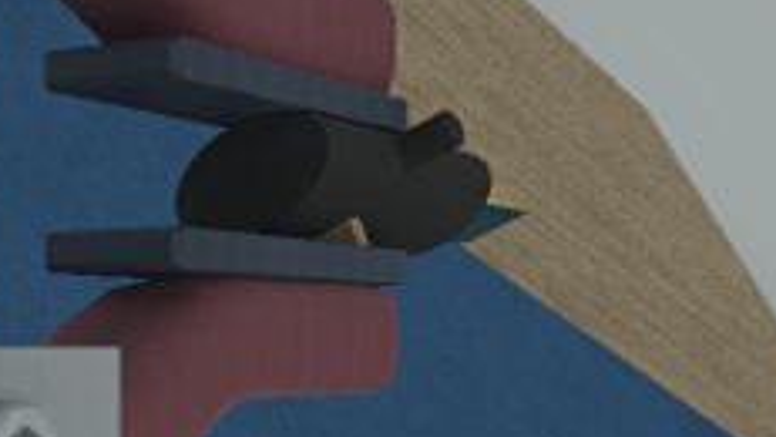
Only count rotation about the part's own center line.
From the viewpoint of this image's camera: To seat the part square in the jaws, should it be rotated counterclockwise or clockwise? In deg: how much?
22.2° clockwise
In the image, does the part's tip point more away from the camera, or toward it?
away
